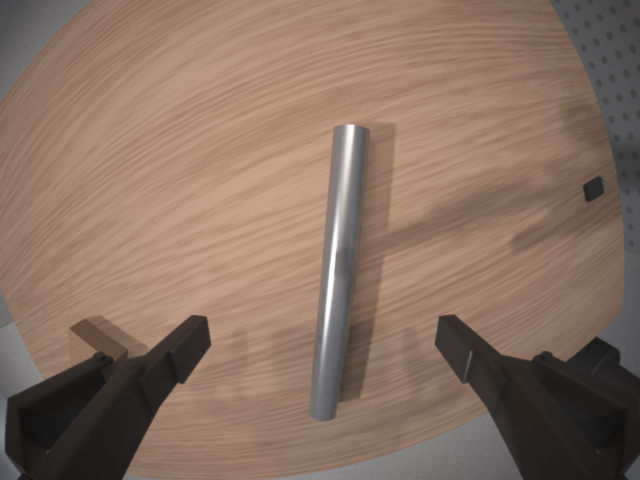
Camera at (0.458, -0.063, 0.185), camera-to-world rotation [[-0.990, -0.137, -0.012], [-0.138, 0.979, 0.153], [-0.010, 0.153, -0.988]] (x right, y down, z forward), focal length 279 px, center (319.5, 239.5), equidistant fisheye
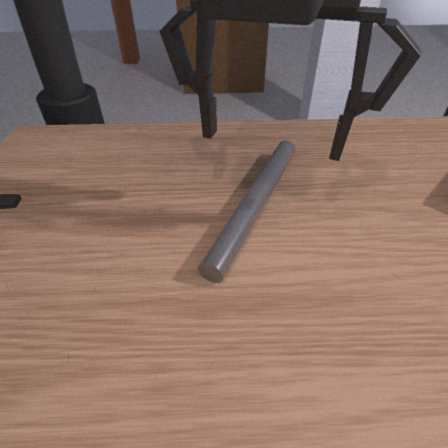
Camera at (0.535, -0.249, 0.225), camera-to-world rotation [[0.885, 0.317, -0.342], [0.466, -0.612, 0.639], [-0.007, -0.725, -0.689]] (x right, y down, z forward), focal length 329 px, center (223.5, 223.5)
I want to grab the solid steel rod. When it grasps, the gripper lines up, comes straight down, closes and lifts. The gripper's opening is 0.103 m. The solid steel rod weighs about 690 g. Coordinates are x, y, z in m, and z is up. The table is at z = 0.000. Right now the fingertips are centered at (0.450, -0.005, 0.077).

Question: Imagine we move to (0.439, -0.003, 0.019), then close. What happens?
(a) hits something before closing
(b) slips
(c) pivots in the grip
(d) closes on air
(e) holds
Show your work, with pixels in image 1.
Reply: Open fingertips: (259, 295) and (417, 293)
Their height above the table: 0.019 m
Way in: clear.
The fingers overlap it by 0.004 m from their tips.
They meet a corner or a slope.
That's too steep for friction to hold.
Answer: b
